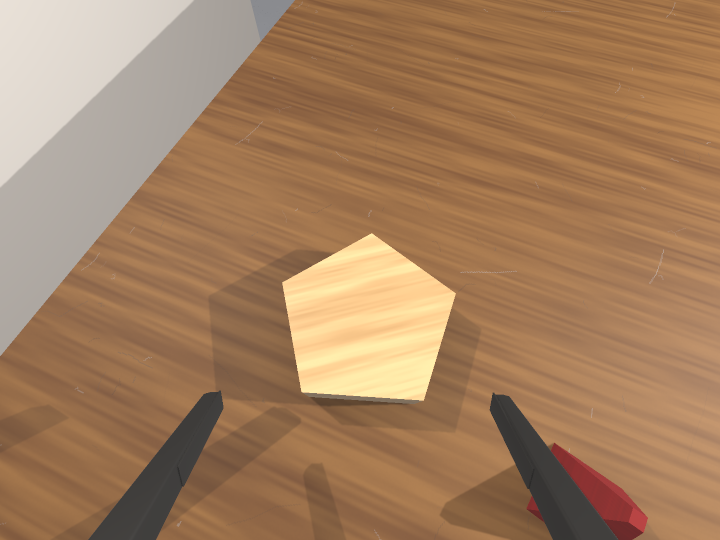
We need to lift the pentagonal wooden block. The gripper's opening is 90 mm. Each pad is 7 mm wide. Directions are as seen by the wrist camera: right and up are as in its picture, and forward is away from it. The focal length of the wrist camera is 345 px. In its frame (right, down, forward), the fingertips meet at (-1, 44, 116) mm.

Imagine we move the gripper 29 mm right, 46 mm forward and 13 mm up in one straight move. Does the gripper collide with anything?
Yes

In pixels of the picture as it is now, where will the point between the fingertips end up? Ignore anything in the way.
(420, 335)

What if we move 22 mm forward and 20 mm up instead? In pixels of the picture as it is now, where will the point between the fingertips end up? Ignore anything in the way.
(357, 329)

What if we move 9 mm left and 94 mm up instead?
(329, 119)

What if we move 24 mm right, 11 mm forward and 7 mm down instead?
(423, 408)
